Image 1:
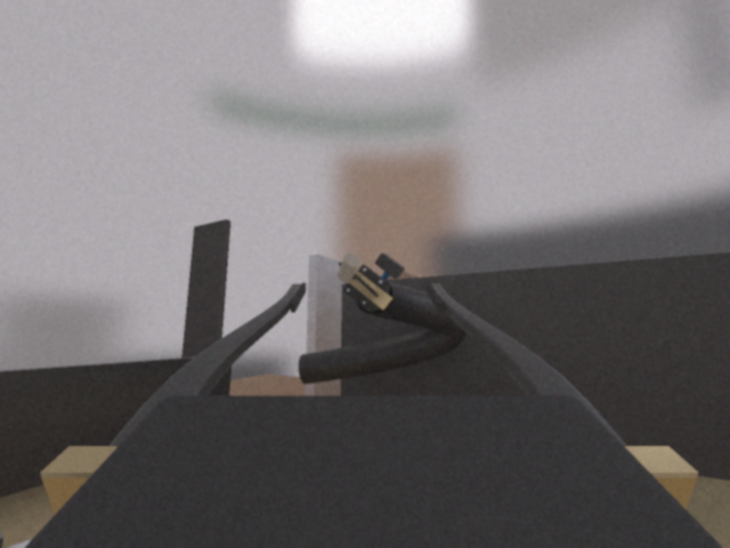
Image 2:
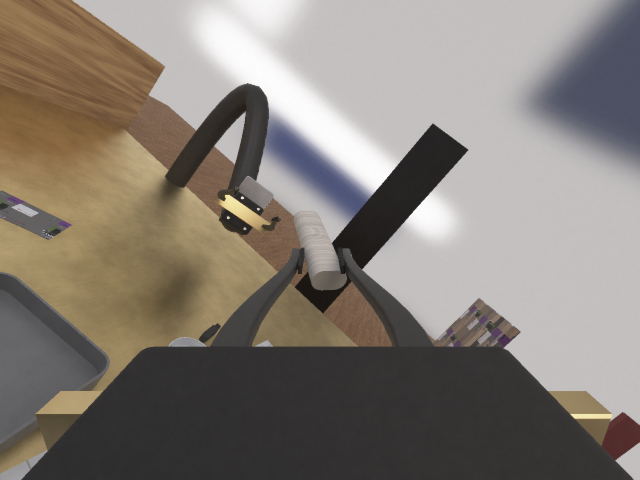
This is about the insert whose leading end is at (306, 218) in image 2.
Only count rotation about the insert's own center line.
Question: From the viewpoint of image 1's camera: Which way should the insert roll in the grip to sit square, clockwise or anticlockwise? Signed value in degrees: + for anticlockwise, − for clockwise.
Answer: -9

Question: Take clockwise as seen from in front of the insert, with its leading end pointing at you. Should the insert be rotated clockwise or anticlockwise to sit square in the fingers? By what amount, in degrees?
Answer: clockwise, 9°

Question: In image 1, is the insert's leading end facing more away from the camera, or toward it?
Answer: toward

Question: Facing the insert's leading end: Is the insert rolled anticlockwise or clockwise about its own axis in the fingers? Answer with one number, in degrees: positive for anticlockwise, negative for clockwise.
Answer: 9
